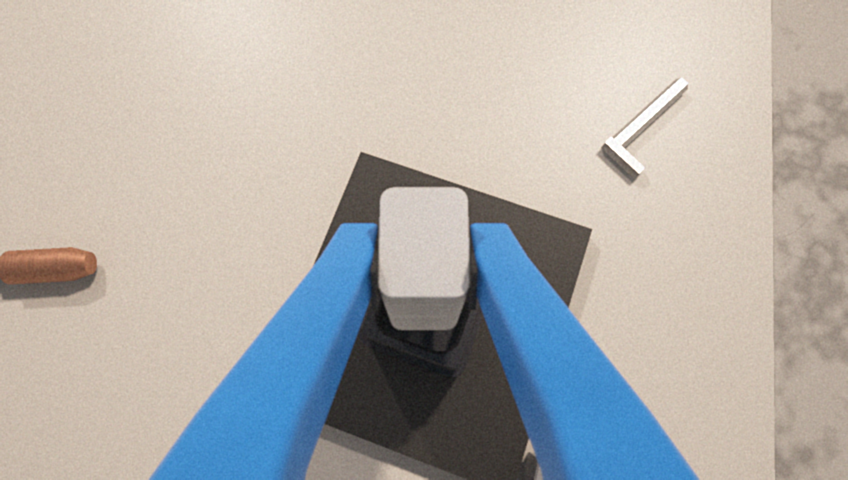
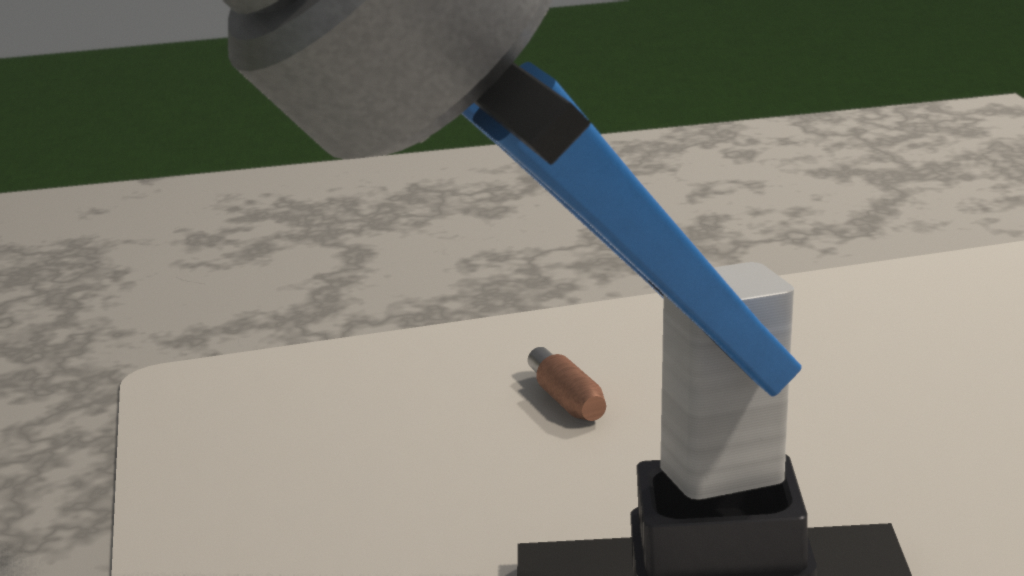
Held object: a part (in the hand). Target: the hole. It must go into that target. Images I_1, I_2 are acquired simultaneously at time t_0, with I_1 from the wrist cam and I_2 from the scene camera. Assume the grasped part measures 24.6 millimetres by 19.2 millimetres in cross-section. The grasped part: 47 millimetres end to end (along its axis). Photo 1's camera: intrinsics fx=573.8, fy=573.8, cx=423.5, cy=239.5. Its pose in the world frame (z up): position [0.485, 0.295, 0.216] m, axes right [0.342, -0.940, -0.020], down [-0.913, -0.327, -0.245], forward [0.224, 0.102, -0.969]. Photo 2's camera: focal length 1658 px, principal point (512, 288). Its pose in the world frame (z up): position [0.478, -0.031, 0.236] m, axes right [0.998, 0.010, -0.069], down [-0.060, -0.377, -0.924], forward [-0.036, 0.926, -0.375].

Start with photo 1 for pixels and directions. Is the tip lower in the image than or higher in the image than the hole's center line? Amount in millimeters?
1.5 mm higher
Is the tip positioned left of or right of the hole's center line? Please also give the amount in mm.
1.5 mm left
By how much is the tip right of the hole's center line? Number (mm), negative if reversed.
-1.5
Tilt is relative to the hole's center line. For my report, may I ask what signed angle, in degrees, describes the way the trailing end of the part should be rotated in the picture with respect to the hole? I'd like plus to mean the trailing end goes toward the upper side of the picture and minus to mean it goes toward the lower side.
-2.7°
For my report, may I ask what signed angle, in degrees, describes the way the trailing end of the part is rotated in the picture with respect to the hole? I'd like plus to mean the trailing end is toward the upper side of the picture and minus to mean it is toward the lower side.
+2.7°
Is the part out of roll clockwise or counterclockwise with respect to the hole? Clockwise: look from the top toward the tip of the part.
counterclockwise
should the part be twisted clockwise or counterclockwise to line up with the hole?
clockwise
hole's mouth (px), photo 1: (429, 294)
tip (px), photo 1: (423, 287)
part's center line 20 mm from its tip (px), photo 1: (423, 271)
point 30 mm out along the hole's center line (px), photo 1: (427, 275)
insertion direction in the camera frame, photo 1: [0.02, 0.24, 0.97]
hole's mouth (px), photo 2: (718, 487)
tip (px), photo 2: (721, 473)
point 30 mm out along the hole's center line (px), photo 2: (716, 369)
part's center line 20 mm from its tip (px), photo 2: (724, 395)
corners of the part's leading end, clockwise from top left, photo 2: (655, 463), (750, 445), (789, 482), (690, 501)
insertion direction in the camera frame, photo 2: [0.07, 0.92, 0.38]
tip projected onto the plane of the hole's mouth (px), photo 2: (722, 483)
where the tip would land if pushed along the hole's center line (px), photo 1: (424, 289)
